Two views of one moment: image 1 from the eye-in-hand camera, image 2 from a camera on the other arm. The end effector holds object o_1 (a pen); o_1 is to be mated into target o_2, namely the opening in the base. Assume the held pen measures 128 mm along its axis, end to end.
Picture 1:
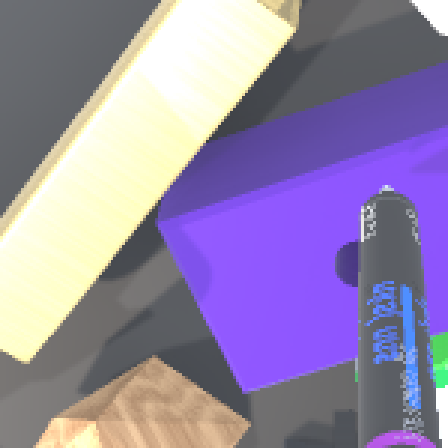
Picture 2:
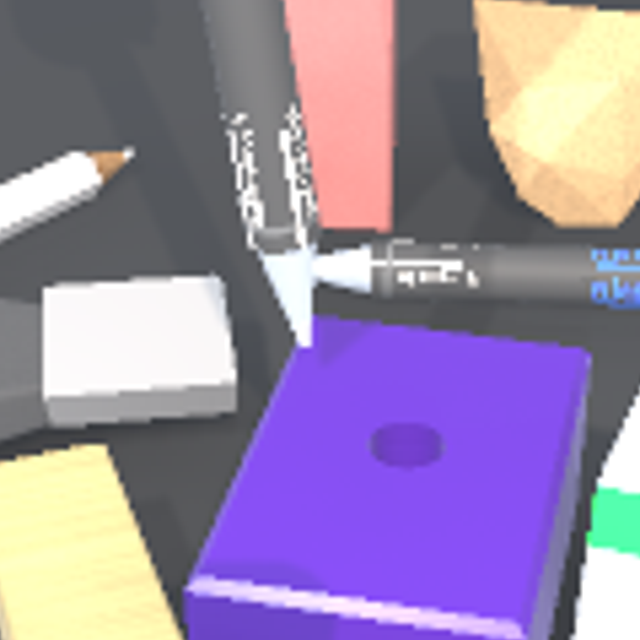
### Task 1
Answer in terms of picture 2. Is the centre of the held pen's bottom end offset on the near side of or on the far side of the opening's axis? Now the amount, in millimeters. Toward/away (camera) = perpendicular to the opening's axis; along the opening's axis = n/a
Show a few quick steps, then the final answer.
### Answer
Picture 2: leading end at (304, 345), opening at (406, 444)
Picture 1: leading end at (387, 188), opening at (360, 264)
Let g be the gap along the axis, d the offset away from picture 2's camera, and s the offset to the right in picture 2
s ≈ -13.5 mm
In picture 2 it looks 13.0 mm out along the axis: 0.81 g + 0.59 d + 0.02 s = 13.0
In picture 1 it looks -13.4 mm out along the axis: 0.52 g - 0.47 d + 0.72 s = -13.4
Solving: g = 5.9 mm, d = 14.4 mm
So: far side, 14.4 mm
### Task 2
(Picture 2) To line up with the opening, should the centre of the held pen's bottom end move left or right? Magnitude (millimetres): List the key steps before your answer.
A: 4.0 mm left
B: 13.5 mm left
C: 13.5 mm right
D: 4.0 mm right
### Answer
Leading end at (304, 345), opening at (406, 444)
Gap along the axis ≈ 5.9 mm
Pushed straight in, it lands at (305, 382)
Its miss has a component of 100.4 px left
Scale that way ≈ 7.41 px/mm
Offset = 100.4 / 7.41 = 13.5 mm
So: C
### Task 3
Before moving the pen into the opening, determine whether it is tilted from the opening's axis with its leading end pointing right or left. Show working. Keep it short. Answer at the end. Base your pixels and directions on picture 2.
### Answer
Leading end at (304, 345)
30 mm back along its center line: (266, 133)
If it were straight, that would be at (299, 140)
The difference has a component of 33.2 px left
At about 8.0 px/mm, that's 33.2 / 8.0 = 4.2 mm
Its back end leans asin(4.2 / 30) = 8° that way, so its leading end points right
So: right
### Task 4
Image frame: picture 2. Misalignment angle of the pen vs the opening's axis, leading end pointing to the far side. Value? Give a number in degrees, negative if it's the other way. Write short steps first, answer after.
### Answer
If it were straight, the pen would be seen about 57° from end-on
It's seen about 62° from end-on
Its back end leans 62 - 57 = 5° to the far side, so its leading end points to the near side
So: -5
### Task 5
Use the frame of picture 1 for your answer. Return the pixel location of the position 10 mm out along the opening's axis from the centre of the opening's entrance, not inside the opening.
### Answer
(360, 292)
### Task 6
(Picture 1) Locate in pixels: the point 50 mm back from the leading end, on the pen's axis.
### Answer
(392, 300)
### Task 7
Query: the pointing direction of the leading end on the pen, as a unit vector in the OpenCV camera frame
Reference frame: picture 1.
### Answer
[0.01, -0.37, 0.93]
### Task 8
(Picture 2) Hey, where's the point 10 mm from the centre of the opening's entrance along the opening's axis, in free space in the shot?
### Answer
(407, 381)
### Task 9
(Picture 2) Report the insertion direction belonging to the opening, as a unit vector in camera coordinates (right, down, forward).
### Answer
[-0.01, 0.75, 0.66]
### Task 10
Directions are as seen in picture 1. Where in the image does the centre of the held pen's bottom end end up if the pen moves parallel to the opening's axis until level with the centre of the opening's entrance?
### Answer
(386, 172)
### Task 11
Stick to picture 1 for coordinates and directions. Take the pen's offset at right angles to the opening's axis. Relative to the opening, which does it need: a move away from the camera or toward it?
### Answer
away
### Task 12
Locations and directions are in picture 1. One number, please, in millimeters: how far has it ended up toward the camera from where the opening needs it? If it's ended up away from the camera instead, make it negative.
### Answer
+19.2 mm
